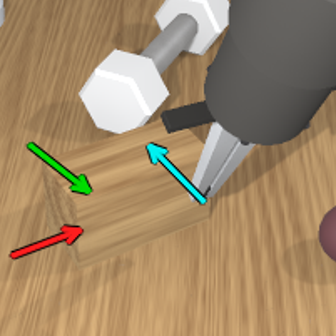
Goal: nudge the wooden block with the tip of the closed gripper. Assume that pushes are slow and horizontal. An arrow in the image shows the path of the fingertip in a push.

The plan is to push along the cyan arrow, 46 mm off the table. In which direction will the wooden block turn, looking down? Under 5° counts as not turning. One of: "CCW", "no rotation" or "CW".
CCW
